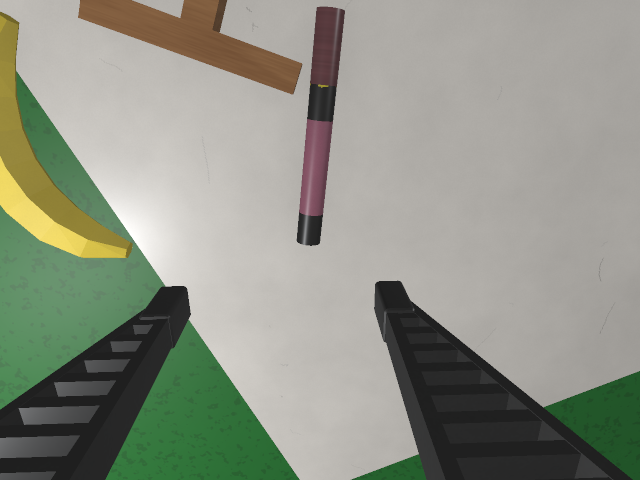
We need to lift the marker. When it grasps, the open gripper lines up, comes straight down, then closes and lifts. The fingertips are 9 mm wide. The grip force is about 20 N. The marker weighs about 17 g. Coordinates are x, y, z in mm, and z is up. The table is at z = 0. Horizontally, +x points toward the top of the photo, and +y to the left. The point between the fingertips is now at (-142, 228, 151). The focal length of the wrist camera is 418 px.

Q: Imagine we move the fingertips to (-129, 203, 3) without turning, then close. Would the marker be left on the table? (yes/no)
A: no
